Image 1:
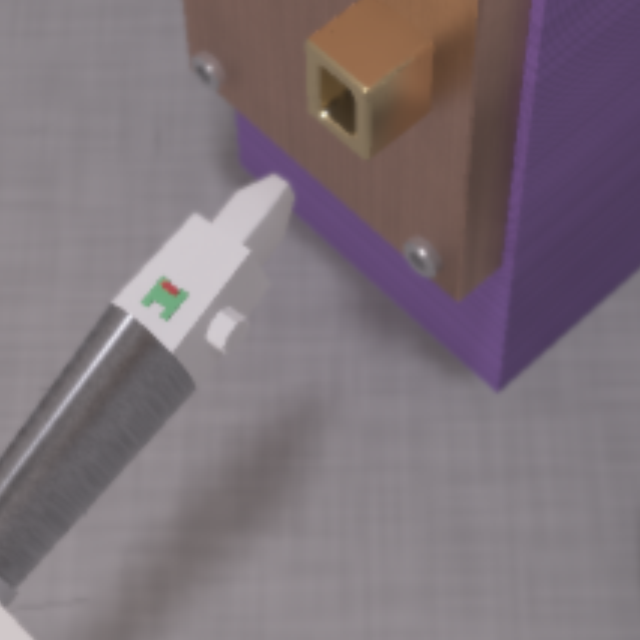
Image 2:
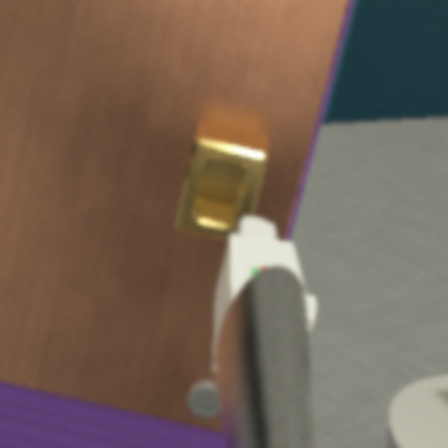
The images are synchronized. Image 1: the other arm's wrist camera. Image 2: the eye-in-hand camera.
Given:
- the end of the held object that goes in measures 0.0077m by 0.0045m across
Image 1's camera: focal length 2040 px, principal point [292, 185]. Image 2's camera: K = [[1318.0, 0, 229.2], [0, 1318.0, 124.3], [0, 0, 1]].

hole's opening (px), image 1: [335, 102]
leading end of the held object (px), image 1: [284, 185]
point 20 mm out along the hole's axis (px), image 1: [197, 209]
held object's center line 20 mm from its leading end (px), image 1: [166, 332]
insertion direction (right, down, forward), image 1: [0.73, -0.57, 0.36]
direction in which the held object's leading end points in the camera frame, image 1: [0.61, -0.76, 0.22]
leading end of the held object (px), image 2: [249, 228]
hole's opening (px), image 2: [220, 193]
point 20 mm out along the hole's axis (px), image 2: [213, 245]
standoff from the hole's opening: 11.5 mm
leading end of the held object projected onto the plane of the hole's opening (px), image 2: [251, 199]
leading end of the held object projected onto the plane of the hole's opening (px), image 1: [362, 124]
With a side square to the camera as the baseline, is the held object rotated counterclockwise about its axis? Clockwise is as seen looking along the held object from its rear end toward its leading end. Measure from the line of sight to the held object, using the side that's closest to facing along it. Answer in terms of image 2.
no
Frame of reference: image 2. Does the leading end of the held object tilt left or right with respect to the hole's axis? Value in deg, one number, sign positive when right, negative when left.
-5.8
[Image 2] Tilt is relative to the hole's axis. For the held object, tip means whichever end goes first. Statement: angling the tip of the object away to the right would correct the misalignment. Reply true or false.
true
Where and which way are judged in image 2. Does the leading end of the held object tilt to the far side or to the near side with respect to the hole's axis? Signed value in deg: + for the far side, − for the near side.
-14.1
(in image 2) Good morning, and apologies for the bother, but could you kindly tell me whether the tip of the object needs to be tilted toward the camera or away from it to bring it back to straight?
Away
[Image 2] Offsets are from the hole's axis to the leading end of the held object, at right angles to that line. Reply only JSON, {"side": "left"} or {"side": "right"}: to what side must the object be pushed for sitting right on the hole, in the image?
{"side": "left"}
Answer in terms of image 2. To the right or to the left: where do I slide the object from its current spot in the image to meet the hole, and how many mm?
To the left, 4.2 mm
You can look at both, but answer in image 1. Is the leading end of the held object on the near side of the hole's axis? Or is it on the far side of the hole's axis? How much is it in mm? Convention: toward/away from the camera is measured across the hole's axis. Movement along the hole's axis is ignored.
2.1 mm to the near side
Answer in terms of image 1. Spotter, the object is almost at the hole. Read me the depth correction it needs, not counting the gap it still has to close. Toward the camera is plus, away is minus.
-2.1 mm
